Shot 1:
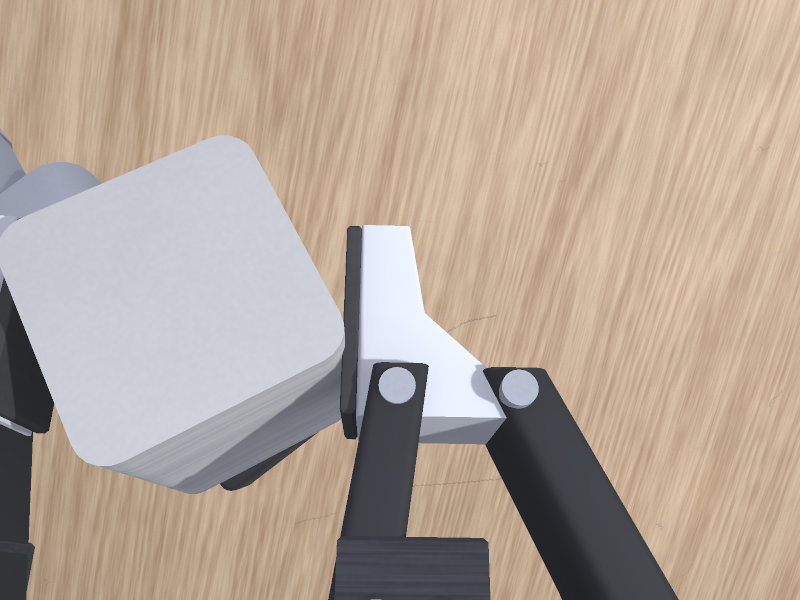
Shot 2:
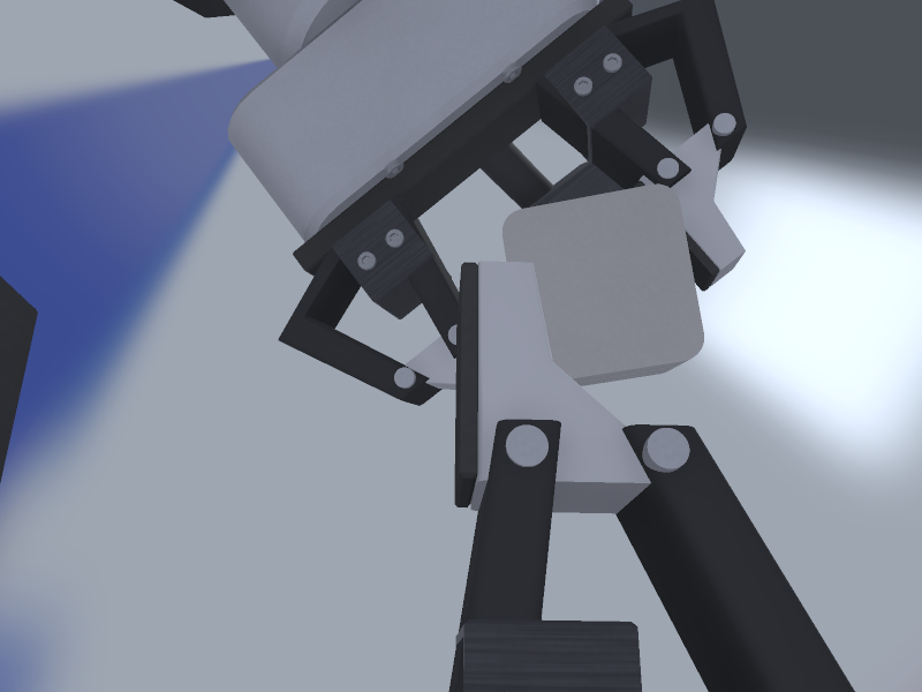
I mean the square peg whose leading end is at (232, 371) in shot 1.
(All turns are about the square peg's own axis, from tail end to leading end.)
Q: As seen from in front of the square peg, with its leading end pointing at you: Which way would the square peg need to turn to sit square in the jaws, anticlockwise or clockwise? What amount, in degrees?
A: Anticlockwise, 29°
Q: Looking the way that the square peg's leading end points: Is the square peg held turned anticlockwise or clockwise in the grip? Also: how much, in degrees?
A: Anticlockwise, 29°
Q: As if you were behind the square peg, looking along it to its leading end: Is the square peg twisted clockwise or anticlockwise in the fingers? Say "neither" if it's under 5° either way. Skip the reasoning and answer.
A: Anticlockwise
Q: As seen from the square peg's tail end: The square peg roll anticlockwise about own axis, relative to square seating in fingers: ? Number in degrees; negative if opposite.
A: +29
